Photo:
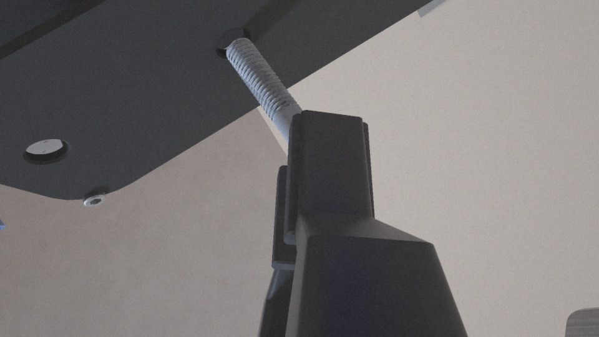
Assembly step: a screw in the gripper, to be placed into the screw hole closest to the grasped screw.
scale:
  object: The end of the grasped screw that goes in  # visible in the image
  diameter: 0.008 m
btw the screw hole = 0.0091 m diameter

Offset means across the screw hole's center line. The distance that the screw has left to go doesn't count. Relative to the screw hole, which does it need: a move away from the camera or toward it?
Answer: toward
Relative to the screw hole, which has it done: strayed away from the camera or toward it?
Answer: away
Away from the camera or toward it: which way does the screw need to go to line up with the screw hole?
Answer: toward
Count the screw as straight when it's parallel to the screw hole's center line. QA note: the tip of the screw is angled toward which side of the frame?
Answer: Left
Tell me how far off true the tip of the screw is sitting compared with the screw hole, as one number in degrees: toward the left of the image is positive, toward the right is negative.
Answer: 2°
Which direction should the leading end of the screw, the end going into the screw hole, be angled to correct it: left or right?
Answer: right
